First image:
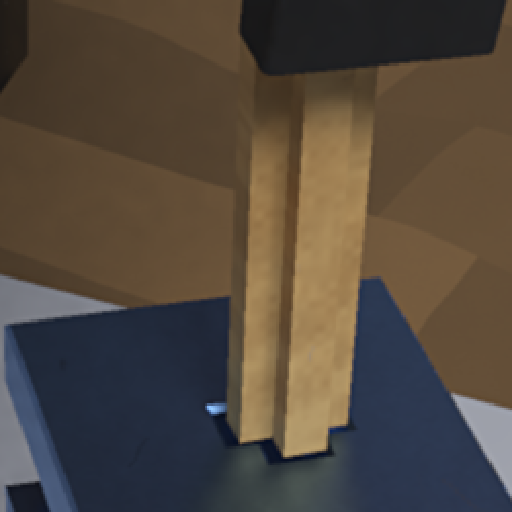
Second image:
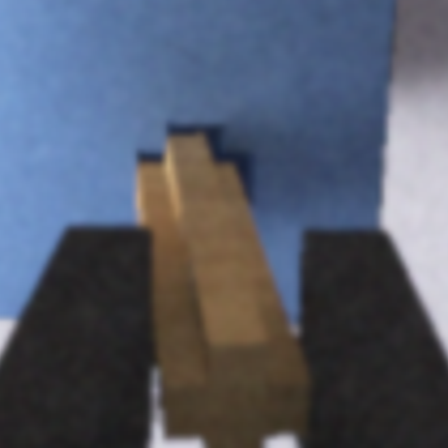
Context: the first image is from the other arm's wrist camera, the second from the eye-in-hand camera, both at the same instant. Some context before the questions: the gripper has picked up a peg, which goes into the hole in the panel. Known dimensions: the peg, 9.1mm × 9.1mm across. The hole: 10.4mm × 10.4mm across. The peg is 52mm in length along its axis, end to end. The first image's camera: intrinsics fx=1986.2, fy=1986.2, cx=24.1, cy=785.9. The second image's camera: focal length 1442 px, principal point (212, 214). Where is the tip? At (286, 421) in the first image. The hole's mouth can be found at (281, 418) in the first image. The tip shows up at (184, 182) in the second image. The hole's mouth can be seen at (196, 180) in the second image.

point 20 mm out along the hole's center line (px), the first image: (307, 201)
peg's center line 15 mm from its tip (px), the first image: (296, 257)
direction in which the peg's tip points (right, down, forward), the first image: [0.04, 0.70, 0.71]
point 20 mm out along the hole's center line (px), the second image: (199, 252)
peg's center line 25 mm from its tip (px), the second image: (204, 267)
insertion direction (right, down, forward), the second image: [-0.02, -0.32, 0.95]
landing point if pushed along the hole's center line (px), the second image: (184, 180)
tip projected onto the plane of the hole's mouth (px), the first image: (286, 426)

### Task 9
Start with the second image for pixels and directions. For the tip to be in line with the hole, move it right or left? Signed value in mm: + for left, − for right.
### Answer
-1

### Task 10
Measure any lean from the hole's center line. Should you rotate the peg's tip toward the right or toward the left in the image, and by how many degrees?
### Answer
Toward the right, 3°

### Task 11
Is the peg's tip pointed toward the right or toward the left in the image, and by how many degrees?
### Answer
Toward the left, 3°

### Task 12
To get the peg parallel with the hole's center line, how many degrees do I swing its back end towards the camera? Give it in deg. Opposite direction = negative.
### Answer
-2

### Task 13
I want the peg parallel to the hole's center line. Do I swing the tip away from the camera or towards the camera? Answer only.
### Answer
towards
